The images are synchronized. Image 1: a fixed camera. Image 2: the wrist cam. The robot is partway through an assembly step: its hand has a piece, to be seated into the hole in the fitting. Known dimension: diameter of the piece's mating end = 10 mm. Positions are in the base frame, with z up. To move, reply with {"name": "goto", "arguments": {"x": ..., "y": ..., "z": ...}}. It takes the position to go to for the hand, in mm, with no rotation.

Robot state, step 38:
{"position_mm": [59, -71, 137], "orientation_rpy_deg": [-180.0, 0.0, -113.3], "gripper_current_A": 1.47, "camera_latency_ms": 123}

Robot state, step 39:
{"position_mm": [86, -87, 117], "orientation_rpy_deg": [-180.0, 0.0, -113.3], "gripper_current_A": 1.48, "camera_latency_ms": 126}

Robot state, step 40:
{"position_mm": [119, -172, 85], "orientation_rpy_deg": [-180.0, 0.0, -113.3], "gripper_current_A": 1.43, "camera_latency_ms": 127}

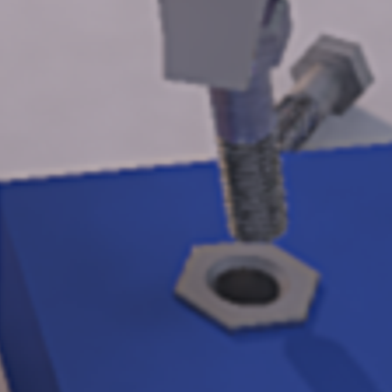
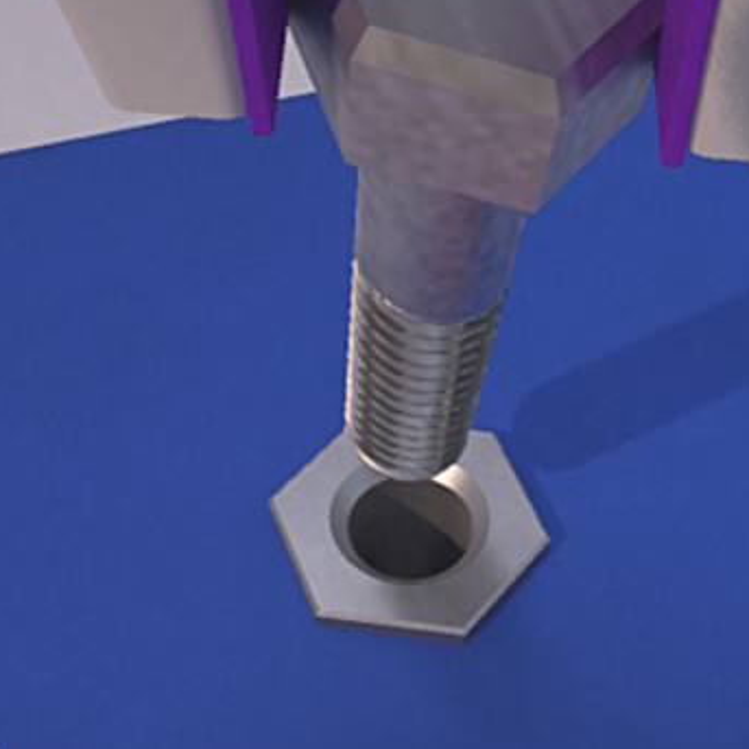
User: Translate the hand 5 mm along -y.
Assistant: {"name": "goto", "arguments": {"x": 119, "y": -177, "z": 85}}
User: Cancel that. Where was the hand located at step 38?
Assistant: [59, -71, 137]
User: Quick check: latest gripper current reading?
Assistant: 1.43 A
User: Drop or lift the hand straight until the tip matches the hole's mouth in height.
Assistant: {"name": "goto", "arguments": {"x": 119, "y": -172, "z": 74}}
